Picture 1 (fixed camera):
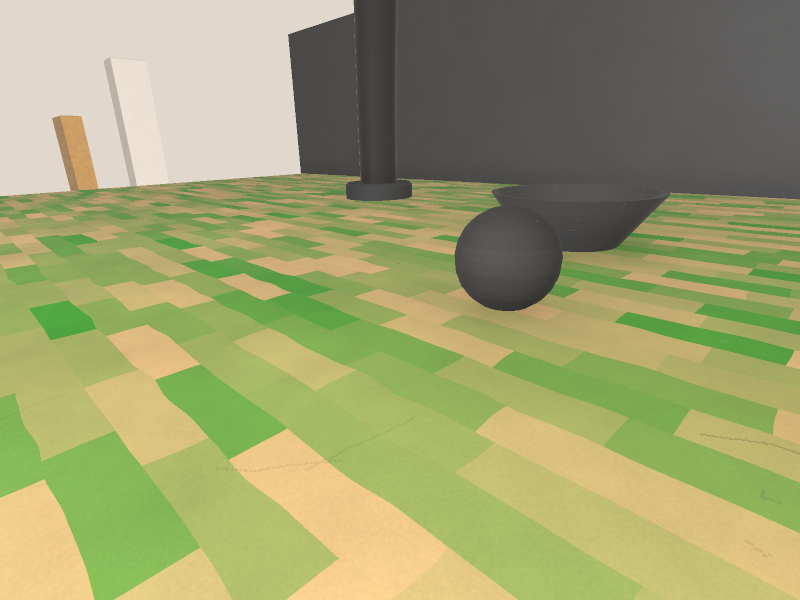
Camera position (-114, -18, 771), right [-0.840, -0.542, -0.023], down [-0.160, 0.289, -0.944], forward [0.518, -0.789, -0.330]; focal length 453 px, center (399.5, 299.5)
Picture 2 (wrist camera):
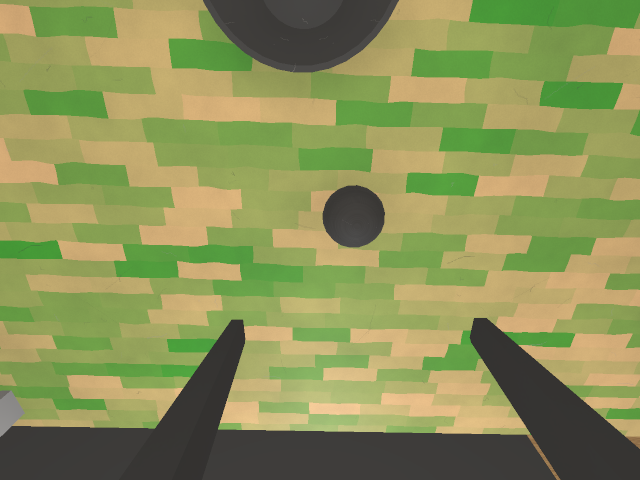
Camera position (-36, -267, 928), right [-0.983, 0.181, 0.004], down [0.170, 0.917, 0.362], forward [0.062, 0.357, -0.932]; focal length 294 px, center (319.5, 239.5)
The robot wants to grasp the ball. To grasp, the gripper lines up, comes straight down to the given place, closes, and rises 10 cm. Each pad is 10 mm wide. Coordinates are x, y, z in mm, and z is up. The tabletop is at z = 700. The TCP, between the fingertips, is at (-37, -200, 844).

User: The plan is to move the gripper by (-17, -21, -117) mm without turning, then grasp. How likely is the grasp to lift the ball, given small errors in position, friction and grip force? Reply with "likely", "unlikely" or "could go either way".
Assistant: could go either way
